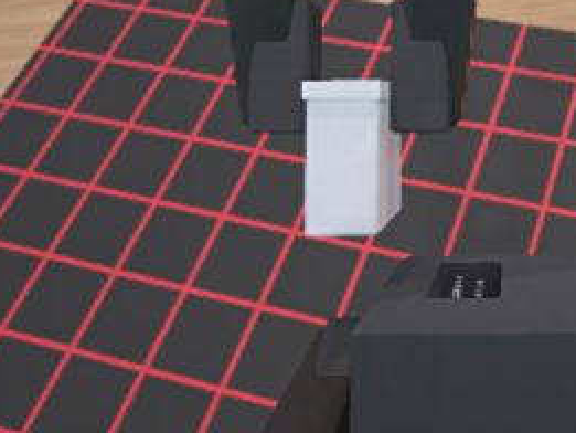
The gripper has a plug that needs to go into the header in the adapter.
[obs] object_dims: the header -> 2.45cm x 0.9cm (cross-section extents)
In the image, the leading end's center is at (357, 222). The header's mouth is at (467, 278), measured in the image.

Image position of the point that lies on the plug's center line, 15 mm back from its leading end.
(358, 104)
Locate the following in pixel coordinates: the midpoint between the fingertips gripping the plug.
(354, 131)
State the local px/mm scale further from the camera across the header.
1.5
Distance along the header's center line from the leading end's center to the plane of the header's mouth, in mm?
7.7 mm
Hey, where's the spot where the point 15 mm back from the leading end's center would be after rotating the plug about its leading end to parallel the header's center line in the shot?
(358, 104)
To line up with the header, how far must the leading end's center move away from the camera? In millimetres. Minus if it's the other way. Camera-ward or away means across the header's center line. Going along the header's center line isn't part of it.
1.7
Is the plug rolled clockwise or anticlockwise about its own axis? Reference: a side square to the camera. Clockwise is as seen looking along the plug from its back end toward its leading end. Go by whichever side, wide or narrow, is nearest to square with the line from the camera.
Clockwise
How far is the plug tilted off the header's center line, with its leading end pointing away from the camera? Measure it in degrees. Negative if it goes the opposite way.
0
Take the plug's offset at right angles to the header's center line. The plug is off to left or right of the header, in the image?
Left
